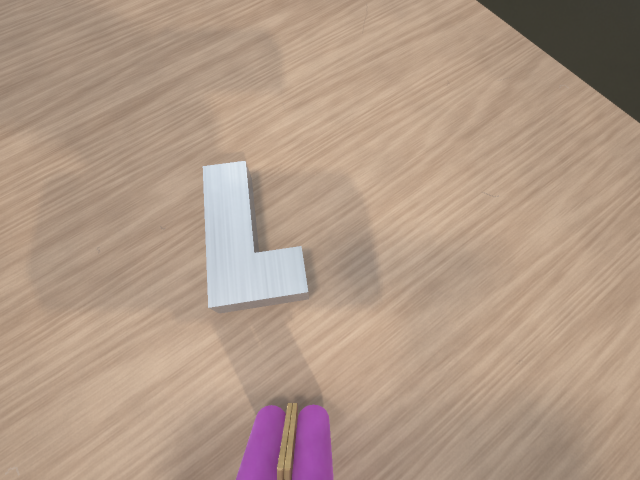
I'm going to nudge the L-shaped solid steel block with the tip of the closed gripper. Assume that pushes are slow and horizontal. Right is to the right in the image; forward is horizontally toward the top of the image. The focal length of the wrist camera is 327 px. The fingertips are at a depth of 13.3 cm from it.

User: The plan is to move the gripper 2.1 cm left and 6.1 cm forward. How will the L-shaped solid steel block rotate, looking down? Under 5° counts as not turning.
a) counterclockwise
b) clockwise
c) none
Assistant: c
